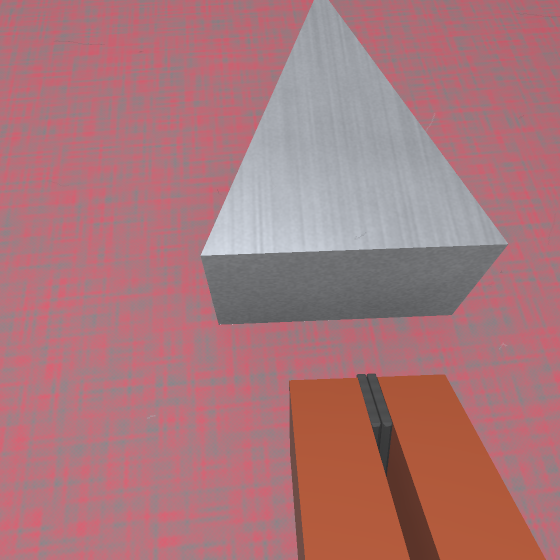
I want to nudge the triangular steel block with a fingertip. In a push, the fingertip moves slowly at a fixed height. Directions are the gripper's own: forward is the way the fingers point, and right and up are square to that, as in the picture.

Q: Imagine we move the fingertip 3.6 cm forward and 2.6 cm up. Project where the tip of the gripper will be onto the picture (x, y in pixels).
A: [342, 227]

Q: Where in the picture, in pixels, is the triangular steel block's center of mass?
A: [332, 191]

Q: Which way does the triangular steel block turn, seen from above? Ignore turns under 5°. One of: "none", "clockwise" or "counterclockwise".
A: none
